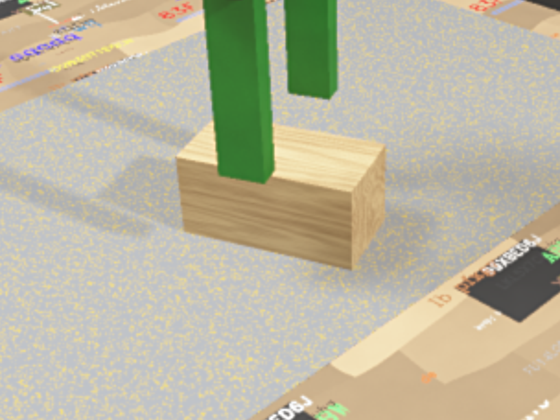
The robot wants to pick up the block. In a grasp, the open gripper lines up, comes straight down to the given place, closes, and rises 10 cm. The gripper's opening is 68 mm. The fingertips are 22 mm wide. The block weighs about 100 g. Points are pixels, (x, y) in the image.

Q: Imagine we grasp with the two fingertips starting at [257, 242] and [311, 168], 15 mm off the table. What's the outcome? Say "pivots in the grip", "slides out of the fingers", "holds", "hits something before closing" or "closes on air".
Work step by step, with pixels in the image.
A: Way in: clear.
The fingers overlap it by 27 mm from their tips.
Width at the pads: 44 mm
Once gripped, the pads press on it head-on.
Weight: about 100 g
Center of mass: [282, 189], 3 mm horizontally from the middle of where it's gripped
The pads can hold that.
Answer: holds
